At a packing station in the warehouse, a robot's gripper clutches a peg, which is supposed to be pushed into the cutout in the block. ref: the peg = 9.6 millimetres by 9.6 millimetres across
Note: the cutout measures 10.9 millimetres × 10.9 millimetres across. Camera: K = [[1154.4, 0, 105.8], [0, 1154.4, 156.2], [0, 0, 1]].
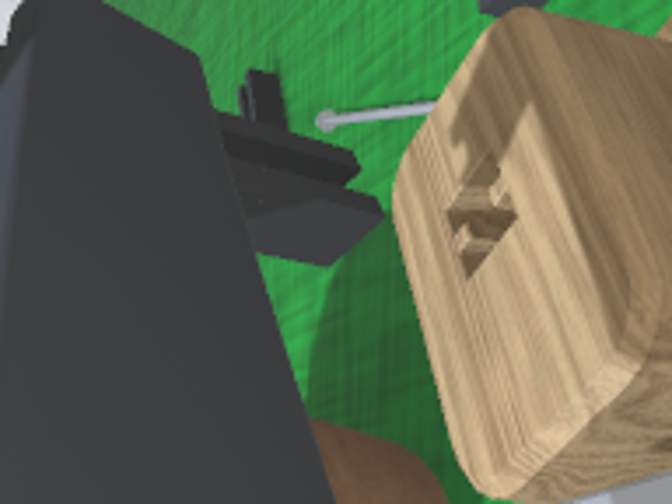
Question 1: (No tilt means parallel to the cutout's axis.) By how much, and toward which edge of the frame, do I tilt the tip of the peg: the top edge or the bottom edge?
2° toward the top edge
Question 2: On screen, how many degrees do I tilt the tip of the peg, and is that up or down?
2°, up
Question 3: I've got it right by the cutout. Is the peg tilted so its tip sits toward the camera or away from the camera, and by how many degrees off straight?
Tip away from the camera, 23°
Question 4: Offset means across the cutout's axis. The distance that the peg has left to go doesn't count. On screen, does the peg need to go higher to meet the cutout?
Yes
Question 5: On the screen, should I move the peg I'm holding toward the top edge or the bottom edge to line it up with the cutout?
top
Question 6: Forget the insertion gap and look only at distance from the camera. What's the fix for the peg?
Move it toward the camera.
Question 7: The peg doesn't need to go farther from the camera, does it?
No, it doesn't.
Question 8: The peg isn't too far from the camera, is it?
Yes, it is.
